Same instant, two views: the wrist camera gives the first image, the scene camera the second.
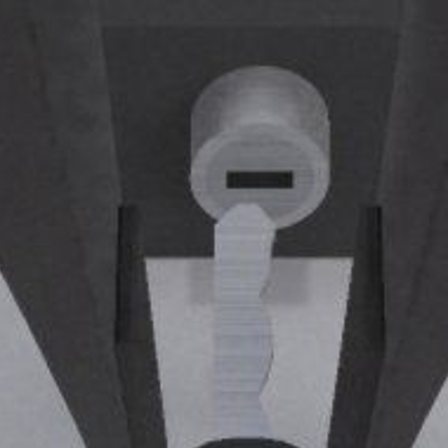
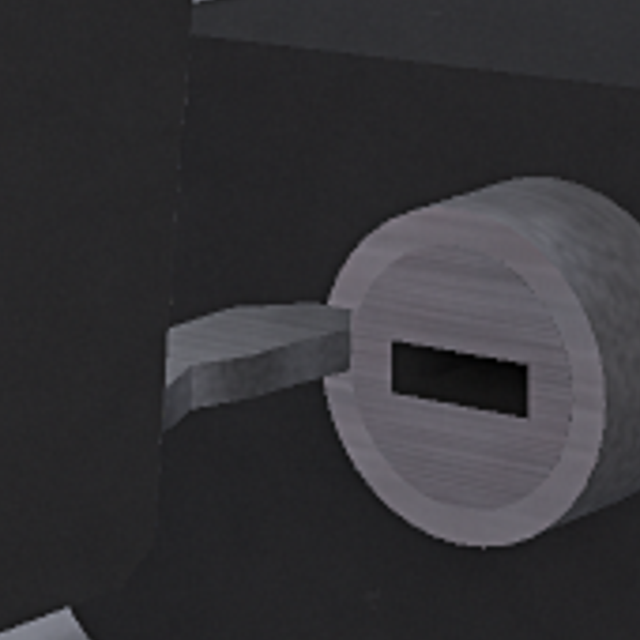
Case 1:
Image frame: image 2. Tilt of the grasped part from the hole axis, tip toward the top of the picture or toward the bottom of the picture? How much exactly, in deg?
0°
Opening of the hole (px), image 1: (259,179)
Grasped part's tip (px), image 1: (246,210)
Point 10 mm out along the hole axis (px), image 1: (260,249)
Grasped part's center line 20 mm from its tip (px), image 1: (247,358)
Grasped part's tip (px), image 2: (332,326)
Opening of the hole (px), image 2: (459,378)
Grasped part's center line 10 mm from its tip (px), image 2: (201,371)
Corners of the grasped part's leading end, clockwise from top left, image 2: (313,302), (351,309), (351,350), (313,343)
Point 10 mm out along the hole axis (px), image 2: (335,423)
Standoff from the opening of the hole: 8.1 mm
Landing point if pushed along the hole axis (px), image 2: (432,292)
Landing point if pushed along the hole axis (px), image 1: (246,153)
